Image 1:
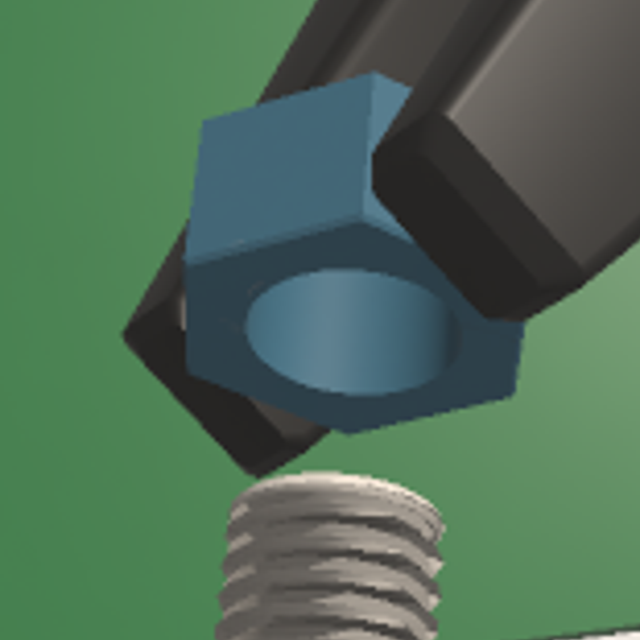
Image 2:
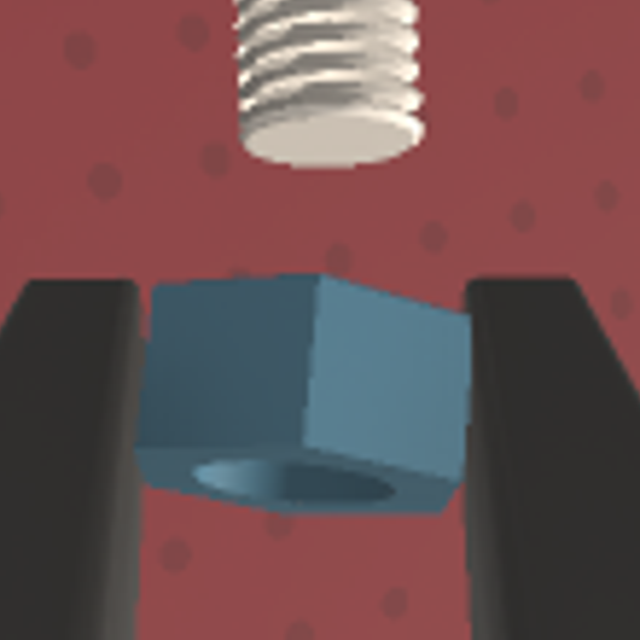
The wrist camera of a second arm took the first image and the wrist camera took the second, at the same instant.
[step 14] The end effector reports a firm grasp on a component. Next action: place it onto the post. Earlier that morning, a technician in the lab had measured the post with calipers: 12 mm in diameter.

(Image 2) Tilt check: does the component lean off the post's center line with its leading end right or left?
Right
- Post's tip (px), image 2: x=330, y=142
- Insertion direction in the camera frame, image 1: [-0.03, 0.89, -0.46]
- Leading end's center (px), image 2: x=310, y=323
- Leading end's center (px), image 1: x=354, y=334
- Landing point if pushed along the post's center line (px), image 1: x=338, y=528
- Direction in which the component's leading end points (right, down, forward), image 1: [-0.02, 0.81, -0.58]
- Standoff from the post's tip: 11.9 mm
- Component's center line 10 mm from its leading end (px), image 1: x=366, y=195

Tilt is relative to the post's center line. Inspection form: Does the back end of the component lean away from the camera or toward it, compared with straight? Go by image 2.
The back end leans 5° toward the camera.
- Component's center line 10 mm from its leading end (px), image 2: x=295, y=480

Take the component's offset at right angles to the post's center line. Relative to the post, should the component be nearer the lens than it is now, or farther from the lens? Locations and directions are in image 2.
Farther

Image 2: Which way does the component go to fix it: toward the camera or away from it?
Away from the camera, 1.2 mm.
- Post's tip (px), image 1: x=336, y=513

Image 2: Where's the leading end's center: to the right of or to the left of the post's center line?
Left

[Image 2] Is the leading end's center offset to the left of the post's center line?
Yes
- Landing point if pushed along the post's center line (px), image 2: x=305, y=137
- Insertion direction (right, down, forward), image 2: [-0.03, -0.99, 0.13]
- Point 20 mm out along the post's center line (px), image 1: x=362, y=193
